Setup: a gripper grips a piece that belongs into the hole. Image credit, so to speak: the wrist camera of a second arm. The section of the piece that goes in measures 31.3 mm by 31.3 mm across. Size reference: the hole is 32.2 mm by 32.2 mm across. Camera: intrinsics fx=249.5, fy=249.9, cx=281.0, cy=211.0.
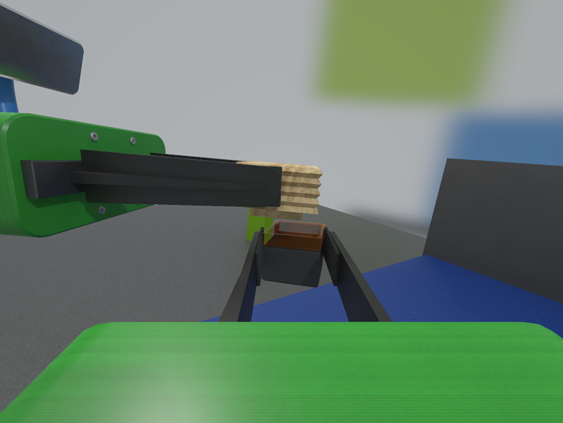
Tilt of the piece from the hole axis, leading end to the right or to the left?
Left
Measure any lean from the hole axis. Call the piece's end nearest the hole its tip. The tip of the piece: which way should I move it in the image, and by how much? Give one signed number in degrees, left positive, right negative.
-3°
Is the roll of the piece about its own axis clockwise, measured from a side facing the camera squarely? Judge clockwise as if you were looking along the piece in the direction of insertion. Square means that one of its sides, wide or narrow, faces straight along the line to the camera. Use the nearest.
Yes
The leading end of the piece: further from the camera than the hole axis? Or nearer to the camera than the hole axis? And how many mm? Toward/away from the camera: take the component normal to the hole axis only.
Can't tell exactly from this view: probably between 11.0 mm nearer and 0.0 mm. I'd look again from closer, or from another side.
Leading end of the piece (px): (278, 212)
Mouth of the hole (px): (296, 227)
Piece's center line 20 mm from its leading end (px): (280, 182)
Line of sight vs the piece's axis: 77°
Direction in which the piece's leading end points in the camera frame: [-0.08, 0.97, 0.21]
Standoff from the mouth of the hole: 12.3 mm
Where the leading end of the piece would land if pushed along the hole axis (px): (277, 230)
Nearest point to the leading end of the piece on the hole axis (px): (296, 210)
